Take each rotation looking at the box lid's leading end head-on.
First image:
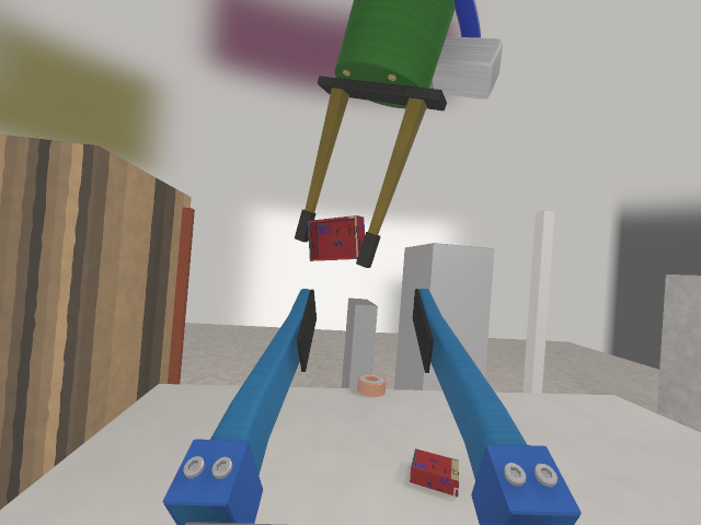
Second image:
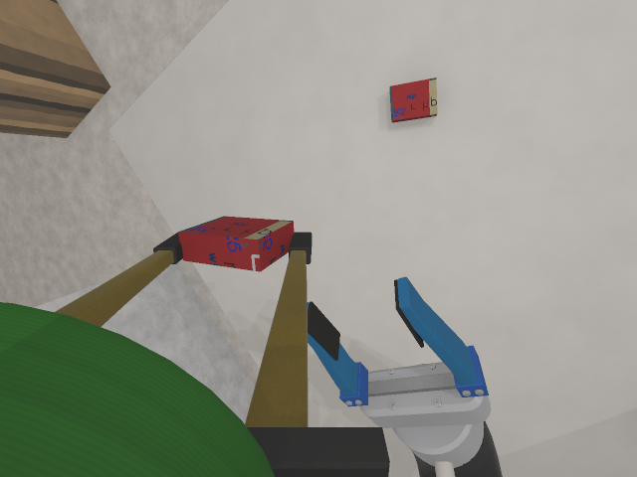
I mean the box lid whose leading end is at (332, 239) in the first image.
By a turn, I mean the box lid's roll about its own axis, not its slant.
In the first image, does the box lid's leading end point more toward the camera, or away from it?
toward

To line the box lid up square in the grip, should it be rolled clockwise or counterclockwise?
clockwise
